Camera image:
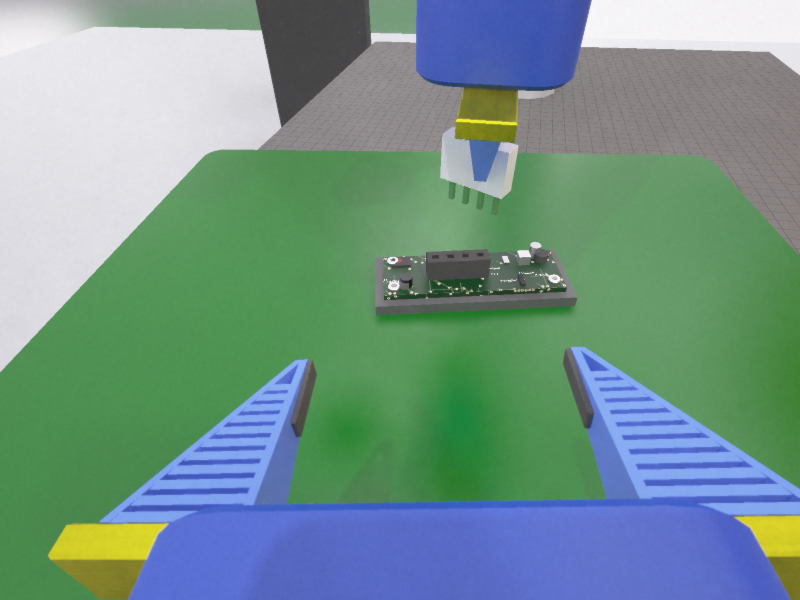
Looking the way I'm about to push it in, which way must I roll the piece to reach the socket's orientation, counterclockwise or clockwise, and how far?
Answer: Counterclockwise, 39°.
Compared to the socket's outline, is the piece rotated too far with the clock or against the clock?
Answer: with
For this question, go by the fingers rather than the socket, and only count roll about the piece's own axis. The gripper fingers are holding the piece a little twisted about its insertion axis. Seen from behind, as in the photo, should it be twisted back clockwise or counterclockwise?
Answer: Counterclockwise
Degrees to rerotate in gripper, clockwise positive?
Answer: -26°
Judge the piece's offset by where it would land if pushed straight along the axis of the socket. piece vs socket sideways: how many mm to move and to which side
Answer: 5.3 mm, left
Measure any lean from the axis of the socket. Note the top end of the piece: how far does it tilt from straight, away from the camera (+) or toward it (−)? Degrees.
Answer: -2°
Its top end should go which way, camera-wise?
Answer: Away from the camera.
